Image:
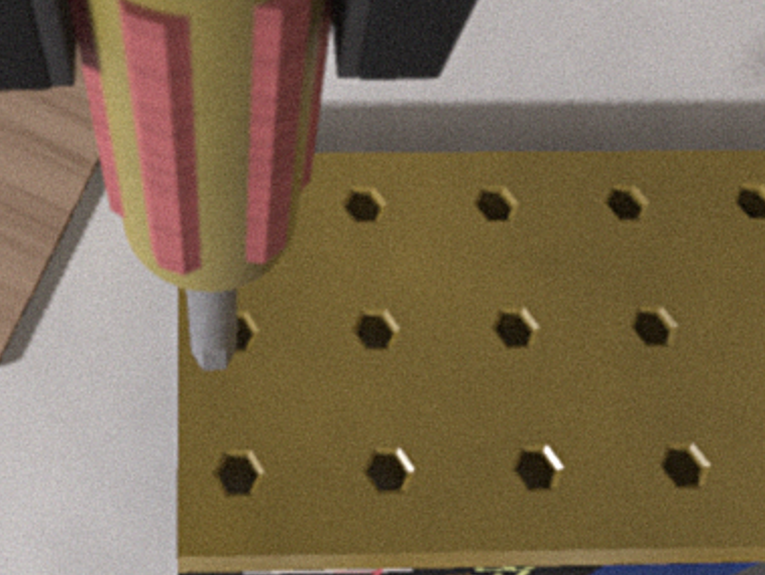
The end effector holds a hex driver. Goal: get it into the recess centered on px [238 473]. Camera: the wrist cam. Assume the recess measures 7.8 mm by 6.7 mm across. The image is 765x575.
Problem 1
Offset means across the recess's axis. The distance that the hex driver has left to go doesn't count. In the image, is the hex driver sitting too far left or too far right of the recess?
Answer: Left

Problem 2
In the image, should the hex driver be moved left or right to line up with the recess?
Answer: Right

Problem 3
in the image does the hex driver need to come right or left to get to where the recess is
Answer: right

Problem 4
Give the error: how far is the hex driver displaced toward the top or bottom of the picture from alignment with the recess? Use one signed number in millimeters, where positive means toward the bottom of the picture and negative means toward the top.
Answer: -10 mm
